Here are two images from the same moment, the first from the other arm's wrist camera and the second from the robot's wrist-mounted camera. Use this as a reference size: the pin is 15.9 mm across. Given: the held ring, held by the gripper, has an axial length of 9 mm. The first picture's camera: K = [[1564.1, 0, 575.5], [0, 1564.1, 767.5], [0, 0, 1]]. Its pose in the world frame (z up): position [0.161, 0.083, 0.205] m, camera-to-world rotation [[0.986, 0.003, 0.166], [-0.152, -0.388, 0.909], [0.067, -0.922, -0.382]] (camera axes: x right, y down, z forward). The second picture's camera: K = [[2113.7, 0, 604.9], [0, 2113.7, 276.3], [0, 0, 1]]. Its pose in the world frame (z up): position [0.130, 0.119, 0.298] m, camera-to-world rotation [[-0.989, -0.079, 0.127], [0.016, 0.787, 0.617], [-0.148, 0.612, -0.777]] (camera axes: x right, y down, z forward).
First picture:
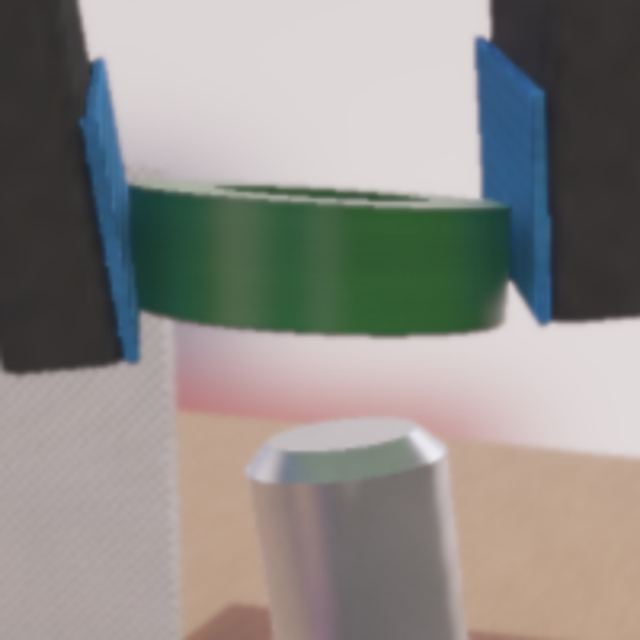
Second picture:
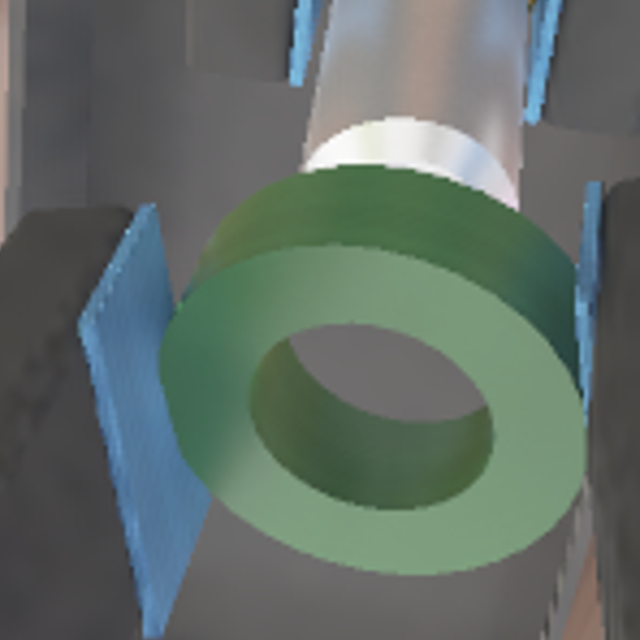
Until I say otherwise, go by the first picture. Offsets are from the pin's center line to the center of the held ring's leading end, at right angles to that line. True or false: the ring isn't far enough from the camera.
False

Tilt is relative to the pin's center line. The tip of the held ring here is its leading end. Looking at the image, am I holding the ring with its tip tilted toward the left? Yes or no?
Yes

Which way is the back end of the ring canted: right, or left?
It's canted right.

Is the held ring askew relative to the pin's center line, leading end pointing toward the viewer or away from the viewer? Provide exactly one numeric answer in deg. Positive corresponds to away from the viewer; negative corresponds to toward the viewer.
0

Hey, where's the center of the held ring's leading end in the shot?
(323, 313)

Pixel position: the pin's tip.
(343, 433)

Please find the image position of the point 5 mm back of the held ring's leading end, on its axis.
(323, 246)

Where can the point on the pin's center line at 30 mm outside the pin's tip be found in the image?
(283, 14)

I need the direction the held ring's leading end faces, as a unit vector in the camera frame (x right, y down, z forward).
[-0.06, 0.92, 0.37]

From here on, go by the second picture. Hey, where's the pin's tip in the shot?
(404, 227)

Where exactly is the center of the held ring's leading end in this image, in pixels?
(400, 333)

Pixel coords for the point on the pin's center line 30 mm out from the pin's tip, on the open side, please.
(368, 528)

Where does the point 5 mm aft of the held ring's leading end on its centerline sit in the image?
(384, 381)

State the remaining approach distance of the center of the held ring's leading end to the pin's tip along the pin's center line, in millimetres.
9.0 mm

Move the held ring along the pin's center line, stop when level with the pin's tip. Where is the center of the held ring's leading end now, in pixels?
(410, 253)

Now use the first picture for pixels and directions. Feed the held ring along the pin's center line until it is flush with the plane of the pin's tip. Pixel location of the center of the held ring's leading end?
(339, 428)
